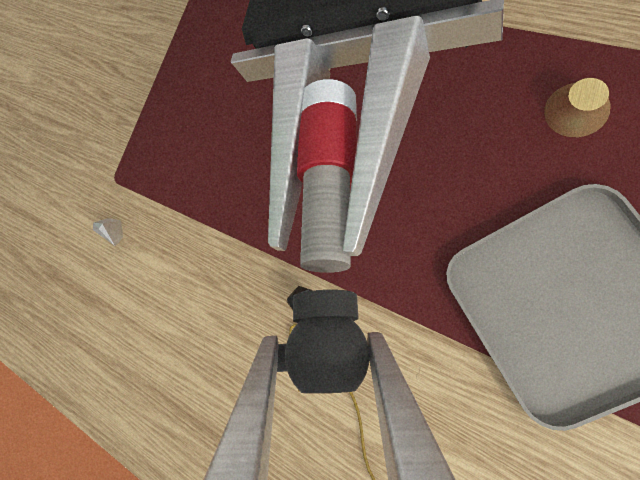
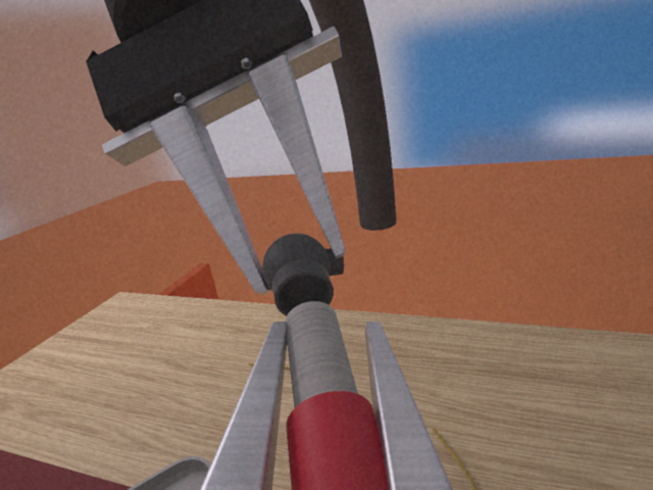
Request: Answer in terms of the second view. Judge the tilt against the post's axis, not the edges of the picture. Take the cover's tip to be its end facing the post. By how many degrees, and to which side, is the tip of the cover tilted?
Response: 3° to the right
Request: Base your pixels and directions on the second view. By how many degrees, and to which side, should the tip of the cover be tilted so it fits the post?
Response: 3° to the left
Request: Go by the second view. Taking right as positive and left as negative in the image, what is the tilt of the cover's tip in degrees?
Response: 3°
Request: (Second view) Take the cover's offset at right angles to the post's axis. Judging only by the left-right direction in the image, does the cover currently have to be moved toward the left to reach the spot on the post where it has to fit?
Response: No
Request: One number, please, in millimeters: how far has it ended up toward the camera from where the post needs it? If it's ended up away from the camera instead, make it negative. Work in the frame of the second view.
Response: +2.0 mm
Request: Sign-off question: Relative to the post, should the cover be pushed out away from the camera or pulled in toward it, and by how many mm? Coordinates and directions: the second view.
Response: Out away from the camera, 2.0 mm
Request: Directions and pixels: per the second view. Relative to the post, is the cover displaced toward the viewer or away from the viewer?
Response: Toward the viewer
